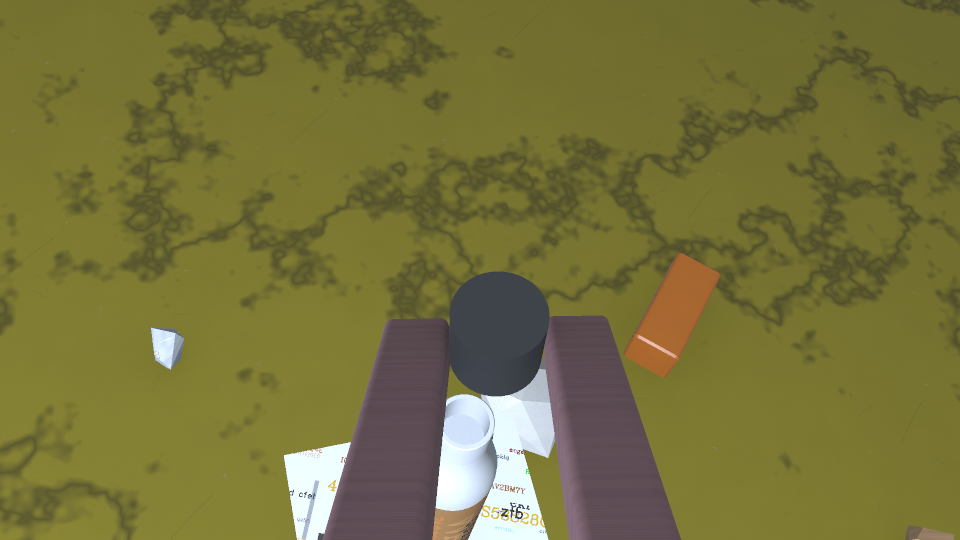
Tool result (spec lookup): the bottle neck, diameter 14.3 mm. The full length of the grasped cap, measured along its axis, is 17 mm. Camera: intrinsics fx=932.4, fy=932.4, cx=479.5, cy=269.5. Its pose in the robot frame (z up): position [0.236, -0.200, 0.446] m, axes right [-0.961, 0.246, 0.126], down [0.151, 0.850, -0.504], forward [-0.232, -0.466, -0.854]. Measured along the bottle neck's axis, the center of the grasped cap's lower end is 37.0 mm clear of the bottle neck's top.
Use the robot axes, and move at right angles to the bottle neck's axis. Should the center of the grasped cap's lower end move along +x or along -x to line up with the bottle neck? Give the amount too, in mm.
1.9 mm +x
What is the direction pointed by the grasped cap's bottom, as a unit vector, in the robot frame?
[-0.08, 0.04, -1.00]
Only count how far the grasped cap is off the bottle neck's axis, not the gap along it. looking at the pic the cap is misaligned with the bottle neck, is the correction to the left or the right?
to the left
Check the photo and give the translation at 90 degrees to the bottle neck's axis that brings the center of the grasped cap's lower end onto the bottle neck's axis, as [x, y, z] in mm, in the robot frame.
[1.9, -0.2, 0.0]
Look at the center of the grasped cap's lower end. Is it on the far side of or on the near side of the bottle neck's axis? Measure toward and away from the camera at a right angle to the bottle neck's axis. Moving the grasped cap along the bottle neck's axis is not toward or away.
far side
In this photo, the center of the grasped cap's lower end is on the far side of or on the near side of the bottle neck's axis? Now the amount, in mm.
0.8 mm to the far side
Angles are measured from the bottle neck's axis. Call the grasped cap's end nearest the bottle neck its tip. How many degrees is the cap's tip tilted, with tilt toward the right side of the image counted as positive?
5°
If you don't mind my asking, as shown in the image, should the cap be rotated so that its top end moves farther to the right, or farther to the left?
Its top end should move 5° farther to the right.
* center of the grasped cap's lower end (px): (495, 354)
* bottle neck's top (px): (465, 421)
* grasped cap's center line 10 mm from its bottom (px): (497, 331)
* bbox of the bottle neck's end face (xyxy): [435, 393, 494, 450]
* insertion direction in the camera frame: [-0.13, 0.50, 0.85]
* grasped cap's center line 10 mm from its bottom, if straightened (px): (502, 332)
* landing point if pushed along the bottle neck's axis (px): (473, 420)
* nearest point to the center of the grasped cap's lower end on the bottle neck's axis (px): (485, 355)
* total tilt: 5 degrees
